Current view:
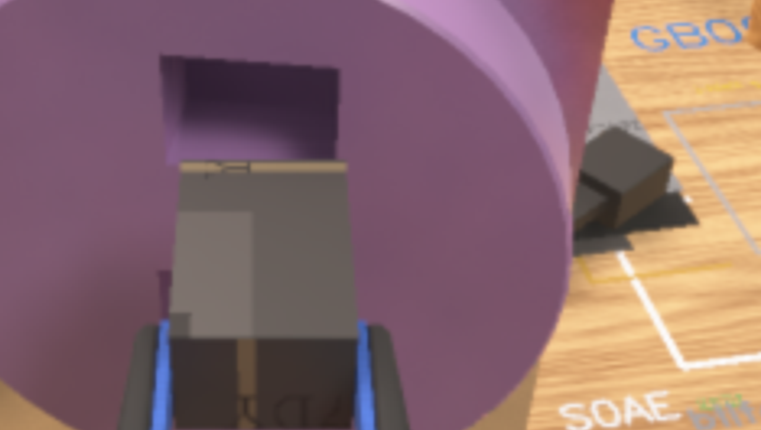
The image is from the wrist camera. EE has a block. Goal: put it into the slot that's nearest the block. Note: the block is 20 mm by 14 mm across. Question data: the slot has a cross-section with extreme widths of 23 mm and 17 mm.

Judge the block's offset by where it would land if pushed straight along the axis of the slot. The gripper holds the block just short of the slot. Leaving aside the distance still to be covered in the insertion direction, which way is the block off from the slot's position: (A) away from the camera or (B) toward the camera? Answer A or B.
A
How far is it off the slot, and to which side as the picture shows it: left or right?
4.3 mm to the right
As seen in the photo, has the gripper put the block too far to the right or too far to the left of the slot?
It has put it too far to the right.
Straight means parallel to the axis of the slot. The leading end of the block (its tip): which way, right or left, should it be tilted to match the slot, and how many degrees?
Right, 8°
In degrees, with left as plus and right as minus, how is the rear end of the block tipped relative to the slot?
-8°
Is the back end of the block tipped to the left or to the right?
right
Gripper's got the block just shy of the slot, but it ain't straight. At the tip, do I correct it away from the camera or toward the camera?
Toward
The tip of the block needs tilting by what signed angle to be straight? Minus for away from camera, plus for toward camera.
+3°
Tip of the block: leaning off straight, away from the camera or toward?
Away
